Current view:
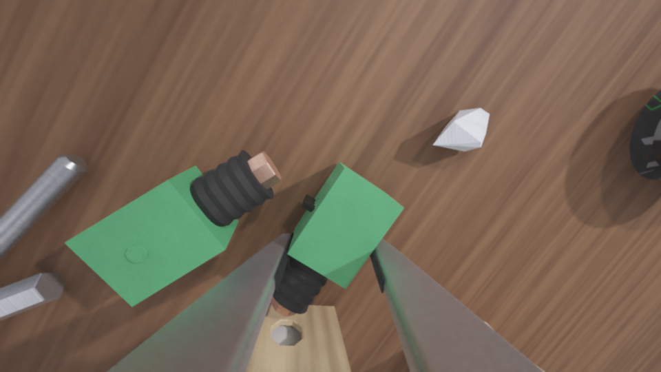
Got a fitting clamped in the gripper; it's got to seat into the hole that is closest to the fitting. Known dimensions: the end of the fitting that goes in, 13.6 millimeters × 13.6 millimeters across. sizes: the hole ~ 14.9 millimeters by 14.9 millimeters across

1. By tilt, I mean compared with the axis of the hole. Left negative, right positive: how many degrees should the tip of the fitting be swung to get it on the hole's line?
23°

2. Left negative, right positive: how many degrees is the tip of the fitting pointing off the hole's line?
-23°

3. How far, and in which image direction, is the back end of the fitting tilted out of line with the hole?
23° to the right

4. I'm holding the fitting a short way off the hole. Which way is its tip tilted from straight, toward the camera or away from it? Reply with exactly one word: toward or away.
toward

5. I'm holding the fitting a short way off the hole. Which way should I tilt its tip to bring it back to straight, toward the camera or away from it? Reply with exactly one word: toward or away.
away

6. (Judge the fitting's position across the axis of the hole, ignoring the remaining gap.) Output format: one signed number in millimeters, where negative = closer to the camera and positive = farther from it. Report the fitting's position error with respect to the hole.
1.2

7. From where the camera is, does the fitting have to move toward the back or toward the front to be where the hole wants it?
front

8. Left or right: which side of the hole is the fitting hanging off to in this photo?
left

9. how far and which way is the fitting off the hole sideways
4.3 mm left
